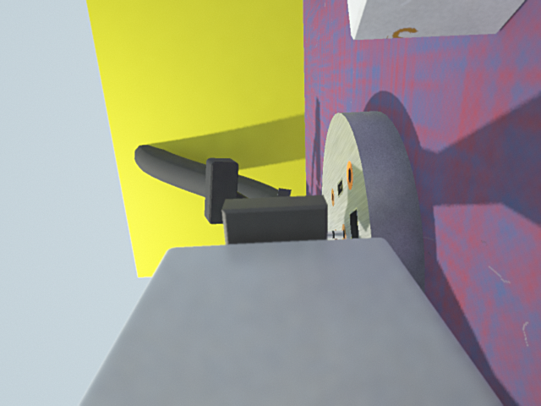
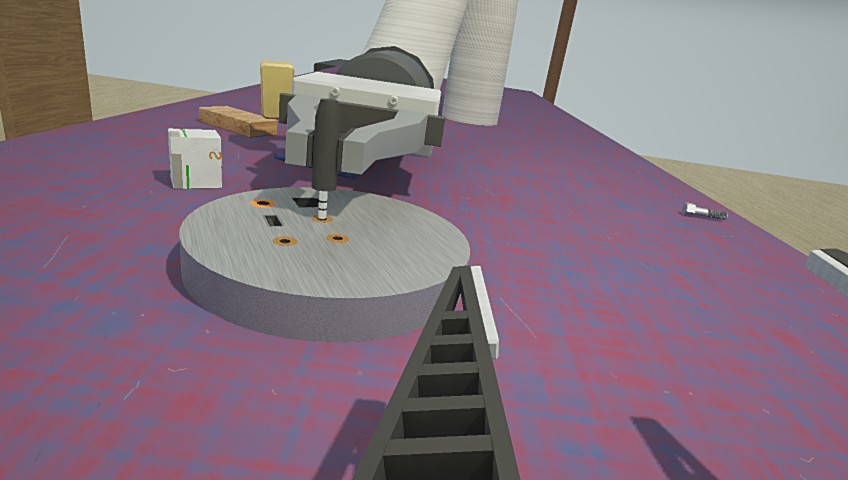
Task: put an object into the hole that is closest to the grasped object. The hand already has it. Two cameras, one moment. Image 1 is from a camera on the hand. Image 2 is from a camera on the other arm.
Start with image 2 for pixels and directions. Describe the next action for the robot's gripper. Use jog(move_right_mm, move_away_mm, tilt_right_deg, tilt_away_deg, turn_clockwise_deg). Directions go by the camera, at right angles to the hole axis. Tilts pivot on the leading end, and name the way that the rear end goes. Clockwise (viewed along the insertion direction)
jog(0.1, 0.0, 0, 0, 0)
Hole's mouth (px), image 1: (344,234)
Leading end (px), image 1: (343,234)
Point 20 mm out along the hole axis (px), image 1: (298,236)
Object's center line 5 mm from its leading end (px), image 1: (332,234)
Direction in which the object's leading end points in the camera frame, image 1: [1.00, -0.05, 0.02]
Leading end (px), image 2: (321,218)
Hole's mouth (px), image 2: (322,218)
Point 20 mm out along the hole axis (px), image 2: (324,174)
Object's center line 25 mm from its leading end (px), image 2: (325,162)
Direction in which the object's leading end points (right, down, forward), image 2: [-0.14, 0.92, 0.37]
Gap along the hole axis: 0 mm
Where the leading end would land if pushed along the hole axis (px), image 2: (321,218)
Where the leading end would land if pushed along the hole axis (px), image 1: (344,234)
